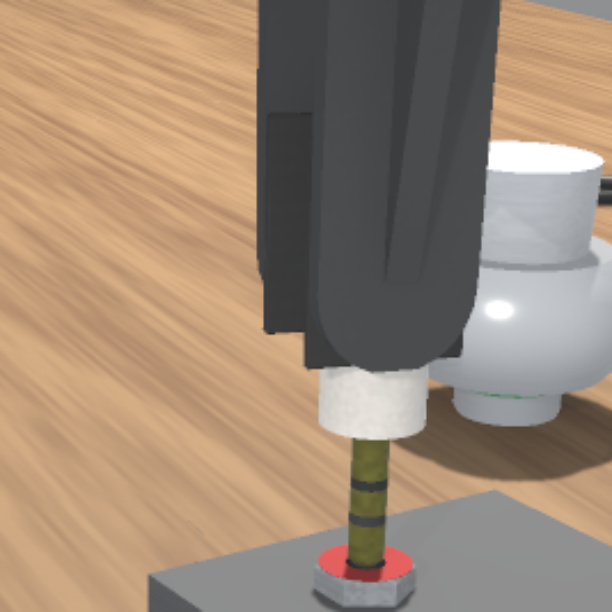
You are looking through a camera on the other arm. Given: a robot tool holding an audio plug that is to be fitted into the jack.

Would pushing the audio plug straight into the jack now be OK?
Yes. It's lined up and straight, so slide it straight in.
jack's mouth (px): [365, 562]
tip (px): [365, 561]
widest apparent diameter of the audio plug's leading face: 26 px
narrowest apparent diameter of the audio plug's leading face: 10 px
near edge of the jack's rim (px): [365, 570]
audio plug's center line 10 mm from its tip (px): [370, 462]
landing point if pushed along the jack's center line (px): [365, 562]
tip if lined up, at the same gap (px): [365, 561]
